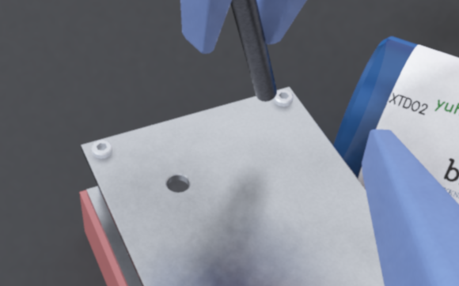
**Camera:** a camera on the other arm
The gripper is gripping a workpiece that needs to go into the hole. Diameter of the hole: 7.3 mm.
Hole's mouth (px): (178, 182)
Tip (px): (266, 92)
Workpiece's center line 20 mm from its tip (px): (257, 55)
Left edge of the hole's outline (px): (166, 181)
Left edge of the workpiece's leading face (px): (255, 92)
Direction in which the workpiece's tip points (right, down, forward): [0.25, 0.38, 0.89]
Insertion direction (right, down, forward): [-0.01, 0.62, 0.79]
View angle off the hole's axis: 40°
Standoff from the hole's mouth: 0.0213 m
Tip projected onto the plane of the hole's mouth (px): (259, 140)
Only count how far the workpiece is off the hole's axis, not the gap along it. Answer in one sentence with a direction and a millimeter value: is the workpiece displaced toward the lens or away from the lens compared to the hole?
It is displaced 21.5 mm away from the lens.
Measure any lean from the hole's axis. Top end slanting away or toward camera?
toward
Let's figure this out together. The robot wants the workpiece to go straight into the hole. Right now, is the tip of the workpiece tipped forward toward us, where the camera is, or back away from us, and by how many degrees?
Back away from us, 17 degrees.
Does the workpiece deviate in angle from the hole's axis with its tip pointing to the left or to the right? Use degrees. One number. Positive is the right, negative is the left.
13
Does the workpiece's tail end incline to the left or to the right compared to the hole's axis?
Left
